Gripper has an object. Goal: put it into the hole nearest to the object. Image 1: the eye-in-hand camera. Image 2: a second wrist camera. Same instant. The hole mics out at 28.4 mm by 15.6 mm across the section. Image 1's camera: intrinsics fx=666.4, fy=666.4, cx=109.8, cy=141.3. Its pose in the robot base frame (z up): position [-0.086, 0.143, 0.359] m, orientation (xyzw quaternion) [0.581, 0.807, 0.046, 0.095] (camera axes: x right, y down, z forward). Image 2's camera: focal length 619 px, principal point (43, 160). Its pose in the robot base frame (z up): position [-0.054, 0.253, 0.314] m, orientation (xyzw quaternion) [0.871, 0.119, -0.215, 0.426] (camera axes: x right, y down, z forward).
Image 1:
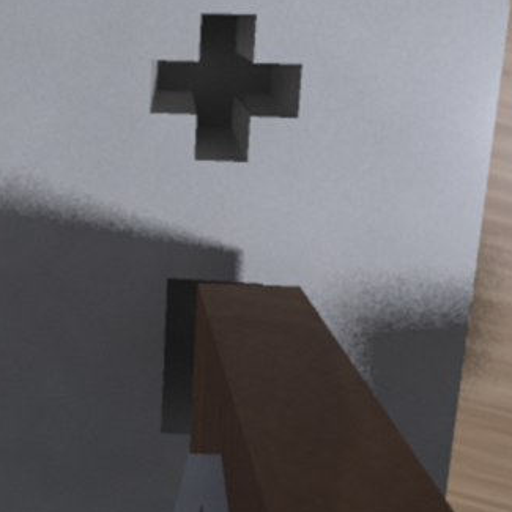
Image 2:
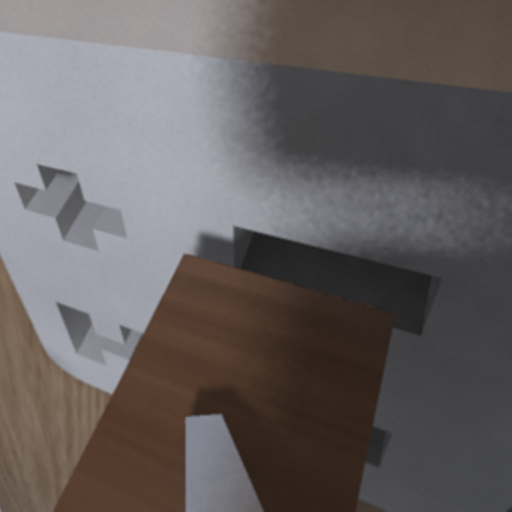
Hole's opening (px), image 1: (210, 360)
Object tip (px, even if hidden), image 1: (242, 369)
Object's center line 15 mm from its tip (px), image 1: (263, 429)
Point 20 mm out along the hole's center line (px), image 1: (216, 433)
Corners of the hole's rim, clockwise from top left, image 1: (166, 277), (262, 283), (252, 440), (160, 432)
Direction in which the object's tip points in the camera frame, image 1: [0.01, -0.18, 0.98]
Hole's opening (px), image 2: (325, 279)
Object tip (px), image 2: (279, 309)
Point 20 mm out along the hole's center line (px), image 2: (292, 395)
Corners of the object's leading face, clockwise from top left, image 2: (191, 254), (388, 310), (373, 367), (194, 308)
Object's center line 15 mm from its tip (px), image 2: (249, 397)
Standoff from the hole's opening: 10 mm
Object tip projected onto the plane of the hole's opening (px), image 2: (297, 256)
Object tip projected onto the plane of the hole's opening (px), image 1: (236, 338)
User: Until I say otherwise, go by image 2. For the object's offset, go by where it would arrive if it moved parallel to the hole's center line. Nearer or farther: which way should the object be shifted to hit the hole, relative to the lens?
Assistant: Farther
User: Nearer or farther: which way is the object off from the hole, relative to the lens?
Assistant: Nearer
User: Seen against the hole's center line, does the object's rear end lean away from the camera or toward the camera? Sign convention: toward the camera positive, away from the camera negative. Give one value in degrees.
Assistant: 5
